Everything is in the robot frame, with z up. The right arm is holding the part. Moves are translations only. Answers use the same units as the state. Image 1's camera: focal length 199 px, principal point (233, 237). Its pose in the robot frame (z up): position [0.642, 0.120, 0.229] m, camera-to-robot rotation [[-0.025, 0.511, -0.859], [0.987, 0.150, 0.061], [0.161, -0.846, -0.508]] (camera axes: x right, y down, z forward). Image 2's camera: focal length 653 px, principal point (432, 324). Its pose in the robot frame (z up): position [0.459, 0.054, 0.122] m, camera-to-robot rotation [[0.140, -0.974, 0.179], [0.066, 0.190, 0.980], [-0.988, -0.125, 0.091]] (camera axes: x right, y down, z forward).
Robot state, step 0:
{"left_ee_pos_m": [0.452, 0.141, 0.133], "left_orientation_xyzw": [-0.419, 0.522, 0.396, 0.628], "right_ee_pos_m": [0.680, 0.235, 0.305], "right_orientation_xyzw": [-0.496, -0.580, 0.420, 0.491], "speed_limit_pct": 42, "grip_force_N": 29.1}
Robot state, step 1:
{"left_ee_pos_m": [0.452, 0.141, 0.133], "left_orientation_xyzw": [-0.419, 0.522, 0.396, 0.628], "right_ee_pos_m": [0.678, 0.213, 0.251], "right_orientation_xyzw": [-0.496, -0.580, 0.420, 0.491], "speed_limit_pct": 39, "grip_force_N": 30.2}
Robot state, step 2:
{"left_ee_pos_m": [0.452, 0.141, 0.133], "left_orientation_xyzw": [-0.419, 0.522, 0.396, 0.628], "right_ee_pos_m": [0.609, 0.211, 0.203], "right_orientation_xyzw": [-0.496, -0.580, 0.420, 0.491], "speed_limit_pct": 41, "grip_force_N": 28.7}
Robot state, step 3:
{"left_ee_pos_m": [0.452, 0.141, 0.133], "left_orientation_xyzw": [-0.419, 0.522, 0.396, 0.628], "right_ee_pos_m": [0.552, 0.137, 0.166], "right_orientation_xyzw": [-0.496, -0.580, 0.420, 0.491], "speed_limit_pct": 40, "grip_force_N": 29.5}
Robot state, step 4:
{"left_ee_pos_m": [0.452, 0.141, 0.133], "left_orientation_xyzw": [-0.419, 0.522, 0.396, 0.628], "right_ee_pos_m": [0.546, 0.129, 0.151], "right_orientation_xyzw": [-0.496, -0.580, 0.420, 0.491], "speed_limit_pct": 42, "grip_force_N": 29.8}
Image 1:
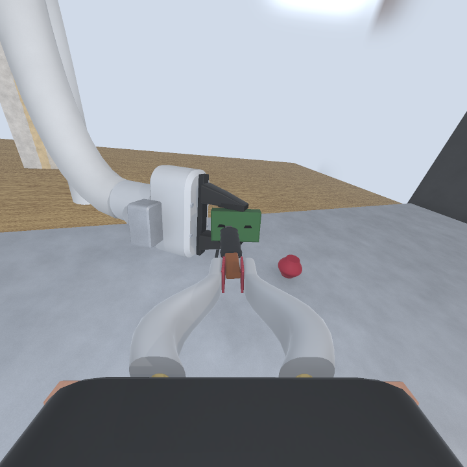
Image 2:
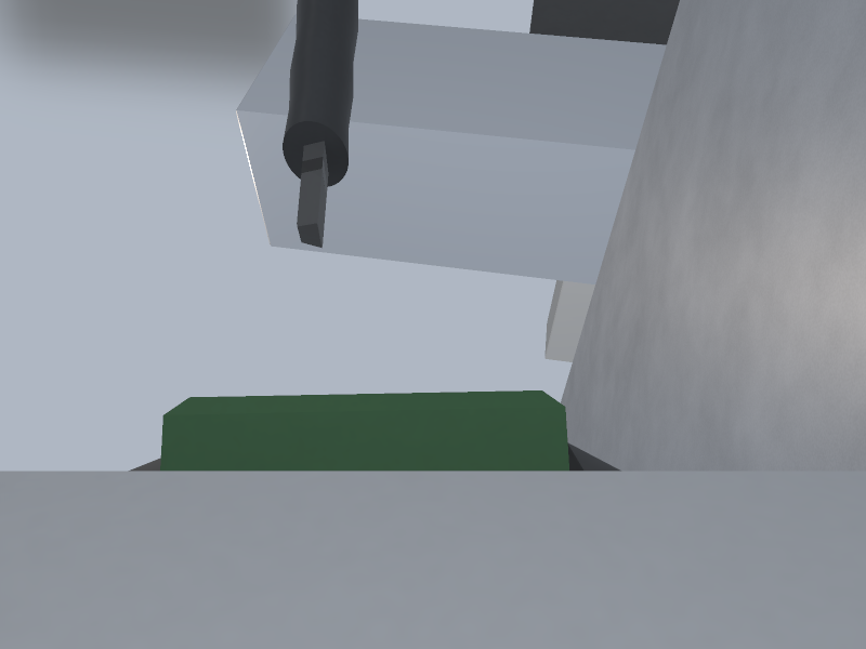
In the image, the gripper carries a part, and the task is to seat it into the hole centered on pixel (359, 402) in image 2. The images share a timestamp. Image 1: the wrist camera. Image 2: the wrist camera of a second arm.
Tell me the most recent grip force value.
29.8 N
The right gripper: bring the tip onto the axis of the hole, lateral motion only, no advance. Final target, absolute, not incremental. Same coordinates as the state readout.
[0.547, 0.122, 0.144]
